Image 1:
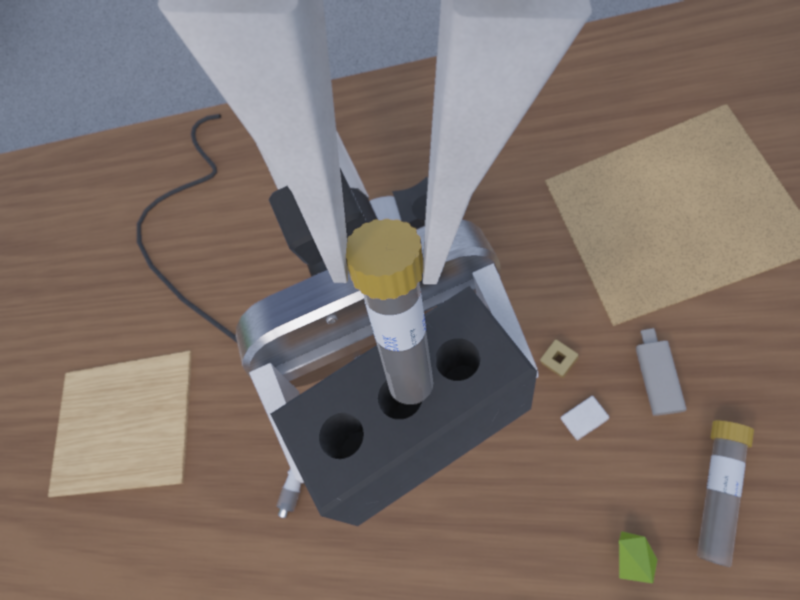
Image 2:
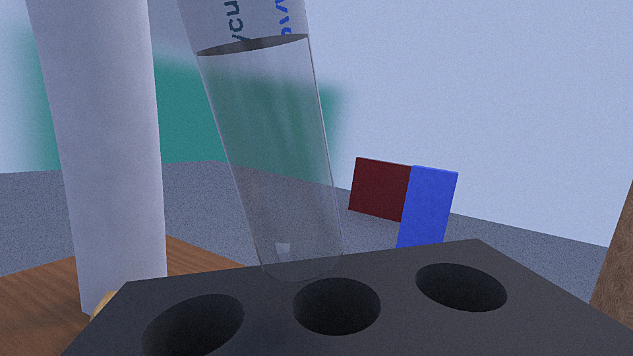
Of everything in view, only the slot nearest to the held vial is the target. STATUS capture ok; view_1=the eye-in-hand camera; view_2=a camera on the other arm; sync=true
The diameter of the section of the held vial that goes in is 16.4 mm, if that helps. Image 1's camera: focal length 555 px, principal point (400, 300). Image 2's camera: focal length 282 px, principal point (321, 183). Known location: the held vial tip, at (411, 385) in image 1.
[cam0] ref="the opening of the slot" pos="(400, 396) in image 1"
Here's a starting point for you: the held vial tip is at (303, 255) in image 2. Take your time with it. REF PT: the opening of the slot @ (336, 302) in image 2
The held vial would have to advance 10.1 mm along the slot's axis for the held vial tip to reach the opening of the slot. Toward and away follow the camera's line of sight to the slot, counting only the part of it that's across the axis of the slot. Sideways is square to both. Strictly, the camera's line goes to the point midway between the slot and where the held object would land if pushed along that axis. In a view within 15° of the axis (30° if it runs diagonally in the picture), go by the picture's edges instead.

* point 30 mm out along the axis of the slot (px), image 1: (385, 372)
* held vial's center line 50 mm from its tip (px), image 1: (394, 304)
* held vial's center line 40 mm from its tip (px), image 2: (248, 24)
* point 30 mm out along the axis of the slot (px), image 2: (329, 152)
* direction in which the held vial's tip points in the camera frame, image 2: [0.17, 0.91, 0.39]
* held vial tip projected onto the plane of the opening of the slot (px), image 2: (306, 300)
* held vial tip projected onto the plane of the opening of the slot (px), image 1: (415, 392)

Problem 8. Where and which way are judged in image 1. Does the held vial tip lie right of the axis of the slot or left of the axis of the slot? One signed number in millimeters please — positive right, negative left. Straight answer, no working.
6

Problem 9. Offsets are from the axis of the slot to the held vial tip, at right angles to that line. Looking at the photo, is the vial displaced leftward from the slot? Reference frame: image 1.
No

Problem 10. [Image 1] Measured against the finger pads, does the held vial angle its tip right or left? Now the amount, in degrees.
right, 7°

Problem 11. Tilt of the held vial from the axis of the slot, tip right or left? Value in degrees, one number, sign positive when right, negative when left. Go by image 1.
-8

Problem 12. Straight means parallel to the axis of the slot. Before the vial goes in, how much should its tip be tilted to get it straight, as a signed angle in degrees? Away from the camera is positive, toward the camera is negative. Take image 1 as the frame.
+9°

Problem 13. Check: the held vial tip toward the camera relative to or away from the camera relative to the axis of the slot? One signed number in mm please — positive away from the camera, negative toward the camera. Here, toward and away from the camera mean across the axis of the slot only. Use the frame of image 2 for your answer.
1

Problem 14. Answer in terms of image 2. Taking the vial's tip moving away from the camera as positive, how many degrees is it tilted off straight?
9°

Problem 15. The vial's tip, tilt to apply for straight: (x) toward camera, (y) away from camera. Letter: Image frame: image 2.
x
